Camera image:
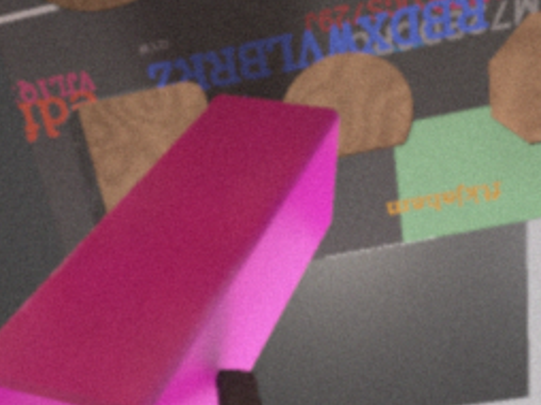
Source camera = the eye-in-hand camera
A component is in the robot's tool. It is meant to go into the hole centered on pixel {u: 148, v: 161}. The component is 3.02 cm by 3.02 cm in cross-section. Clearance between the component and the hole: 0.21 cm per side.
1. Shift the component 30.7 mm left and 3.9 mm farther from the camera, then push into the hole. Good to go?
Not yet. Swing the component's back end 20° right and 5° closer to the camera, pivoting on its leading end. Roll it 12° counterclockwise, as seen from its back end. Then make that move, and guide it straight in.

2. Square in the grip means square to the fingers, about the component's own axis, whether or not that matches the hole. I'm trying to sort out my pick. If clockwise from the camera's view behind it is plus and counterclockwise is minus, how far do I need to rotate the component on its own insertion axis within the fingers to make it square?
3°

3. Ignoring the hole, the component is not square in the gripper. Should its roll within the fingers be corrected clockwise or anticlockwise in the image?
Clockwise

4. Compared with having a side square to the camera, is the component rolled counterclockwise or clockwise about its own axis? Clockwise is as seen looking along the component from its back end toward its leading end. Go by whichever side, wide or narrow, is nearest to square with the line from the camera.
counterclockwise

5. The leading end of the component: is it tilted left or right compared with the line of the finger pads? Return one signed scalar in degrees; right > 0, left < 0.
23
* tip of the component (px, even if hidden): [274, 160]
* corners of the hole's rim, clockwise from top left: [64, 109], [201, 79], [228, 210], [100, 235]
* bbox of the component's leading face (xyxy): [219, 97, 336, 221]
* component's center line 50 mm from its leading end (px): [199, 265]
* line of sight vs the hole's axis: 21°
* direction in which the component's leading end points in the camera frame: [0.39, -0.59, 0.71]
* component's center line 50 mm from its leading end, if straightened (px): [289, 253]
